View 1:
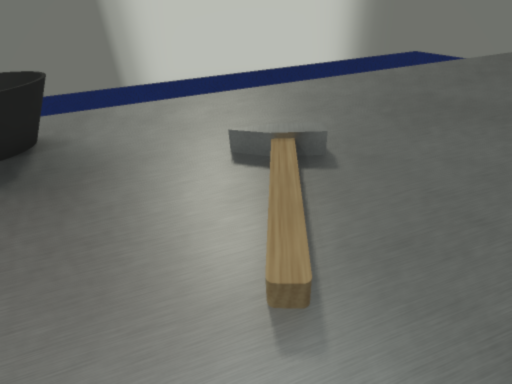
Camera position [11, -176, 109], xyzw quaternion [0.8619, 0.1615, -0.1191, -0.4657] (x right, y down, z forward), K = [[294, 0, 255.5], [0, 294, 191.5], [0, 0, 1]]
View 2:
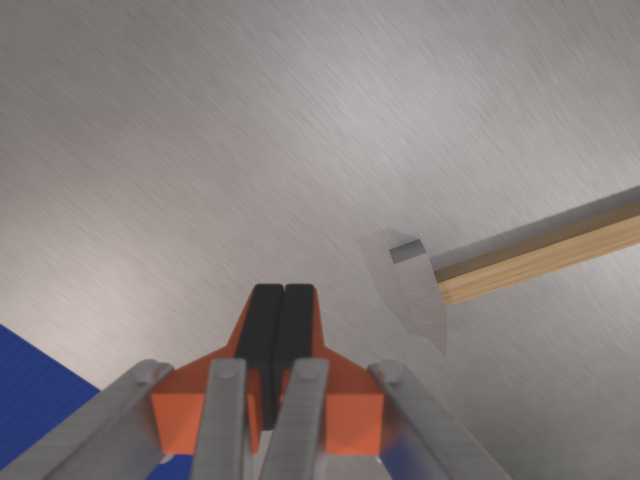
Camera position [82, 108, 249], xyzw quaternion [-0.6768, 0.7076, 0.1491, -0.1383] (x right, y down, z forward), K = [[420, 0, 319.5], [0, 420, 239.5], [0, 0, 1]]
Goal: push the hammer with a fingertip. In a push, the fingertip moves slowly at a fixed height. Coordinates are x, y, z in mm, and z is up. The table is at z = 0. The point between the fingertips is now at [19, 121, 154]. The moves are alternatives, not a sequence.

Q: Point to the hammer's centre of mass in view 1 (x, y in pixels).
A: [285, 143]

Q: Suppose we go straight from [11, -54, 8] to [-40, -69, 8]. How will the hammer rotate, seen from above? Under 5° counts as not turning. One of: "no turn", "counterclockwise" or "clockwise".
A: clockwise

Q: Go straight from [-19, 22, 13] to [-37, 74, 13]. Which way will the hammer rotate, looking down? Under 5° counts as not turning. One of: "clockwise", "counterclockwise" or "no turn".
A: counterclockwise

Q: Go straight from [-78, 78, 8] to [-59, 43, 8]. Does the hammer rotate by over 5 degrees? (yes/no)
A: no
